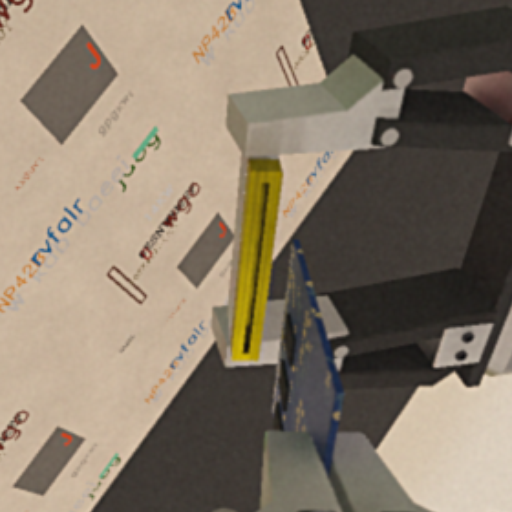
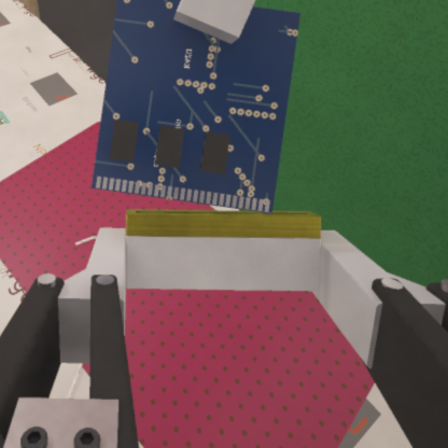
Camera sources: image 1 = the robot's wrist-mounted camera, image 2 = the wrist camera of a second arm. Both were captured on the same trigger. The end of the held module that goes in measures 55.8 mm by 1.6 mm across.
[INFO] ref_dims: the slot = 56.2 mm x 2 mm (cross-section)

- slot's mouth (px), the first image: [254, 276]
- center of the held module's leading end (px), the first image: [284, 331]
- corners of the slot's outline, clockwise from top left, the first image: [261, 184], [269, 184], [249, 352], [242, 352]
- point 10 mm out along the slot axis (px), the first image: [258, 299]
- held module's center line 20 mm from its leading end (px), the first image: [293, 375]
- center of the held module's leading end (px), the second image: [180, 200]
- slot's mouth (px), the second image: [220, 212]
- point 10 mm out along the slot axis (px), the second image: [221, 182]
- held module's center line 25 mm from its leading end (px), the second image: [192, 120]
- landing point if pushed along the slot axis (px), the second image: [180, 218]
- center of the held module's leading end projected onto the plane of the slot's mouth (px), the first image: [282, 317]
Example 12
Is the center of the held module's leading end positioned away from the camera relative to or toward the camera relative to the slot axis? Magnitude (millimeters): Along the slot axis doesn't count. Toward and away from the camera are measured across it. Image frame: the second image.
11 mm toward
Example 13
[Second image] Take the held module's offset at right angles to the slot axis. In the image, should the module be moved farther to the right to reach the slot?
Yes
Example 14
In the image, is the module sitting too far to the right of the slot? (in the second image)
No
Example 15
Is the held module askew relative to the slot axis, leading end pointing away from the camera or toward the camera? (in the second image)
toward
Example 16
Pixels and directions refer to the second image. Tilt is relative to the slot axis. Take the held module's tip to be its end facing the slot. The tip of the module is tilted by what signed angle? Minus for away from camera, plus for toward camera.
+3°
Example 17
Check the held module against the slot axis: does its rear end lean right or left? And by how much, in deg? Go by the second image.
7° right
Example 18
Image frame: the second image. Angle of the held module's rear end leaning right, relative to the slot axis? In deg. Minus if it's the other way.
7
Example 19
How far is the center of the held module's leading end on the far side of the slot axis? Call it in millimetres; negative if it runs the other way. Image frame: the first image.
16
